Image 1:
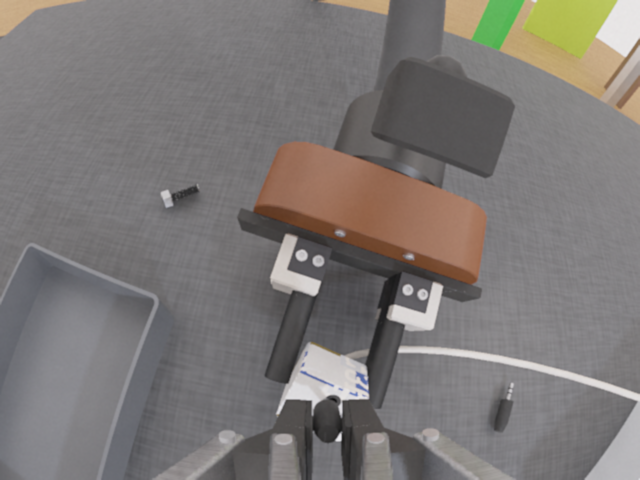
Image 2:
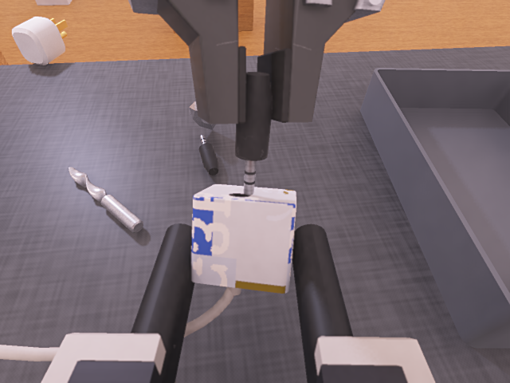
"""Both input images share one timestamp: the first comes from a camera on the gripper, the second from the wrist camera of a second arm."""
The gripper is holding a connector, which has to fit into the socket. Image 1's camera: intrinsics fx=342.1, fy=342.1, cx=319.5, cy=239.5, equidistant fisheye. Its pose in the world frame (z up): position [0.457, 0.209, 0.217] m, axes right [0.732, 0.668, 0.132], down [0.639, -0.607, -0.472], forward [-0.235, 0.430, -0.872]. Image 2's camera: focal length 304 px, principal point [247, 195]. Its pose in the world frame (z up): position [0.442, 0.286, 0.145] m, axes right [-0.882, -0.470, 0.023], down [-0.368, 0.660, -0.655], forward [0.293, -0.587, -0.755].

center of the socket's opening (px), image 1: [332, 401]
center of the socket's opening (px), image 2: [239, 195]

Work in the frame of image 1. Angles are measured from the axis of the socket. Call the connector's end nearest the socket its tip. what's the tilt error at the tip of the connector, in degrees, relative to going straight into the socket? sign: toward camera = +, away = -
-19.0°

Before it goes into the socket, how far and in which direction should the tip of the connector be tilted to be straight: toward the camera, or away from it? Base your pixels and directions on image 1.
19.0° toward the camera
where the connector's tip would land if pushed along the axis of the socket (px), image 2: [248, 195]

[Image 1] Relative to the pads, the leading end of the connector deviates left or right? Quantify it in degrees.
left, 0.4°
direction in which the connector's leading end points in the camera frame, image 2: [-0.06, 0.87, 0.49]
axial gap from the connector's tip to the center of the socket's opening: 0.5 mm
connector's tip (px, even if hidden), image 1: [325, 401]
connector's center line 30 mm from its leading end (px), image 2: [254, 101]
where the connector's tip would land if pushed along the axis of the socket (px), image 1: [325, 400]
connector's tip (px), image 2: [248, 193]
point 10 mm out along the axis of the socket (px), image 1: [331, 415]

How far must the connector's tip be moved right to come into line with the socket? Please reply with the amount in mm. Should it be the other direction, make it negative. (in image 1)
3.1

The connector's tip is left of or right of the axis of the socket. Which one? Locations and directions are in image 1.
left
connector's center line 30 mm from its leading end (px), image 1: [327, 426]

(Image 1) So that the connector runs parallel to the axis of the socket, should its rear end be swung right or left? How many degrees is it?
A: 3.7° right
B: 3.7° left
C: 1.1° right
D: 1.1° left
B

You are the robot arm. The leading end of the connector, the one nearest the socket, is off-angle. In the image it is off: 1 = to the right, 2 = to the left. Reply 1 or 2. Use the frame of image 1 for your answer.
2
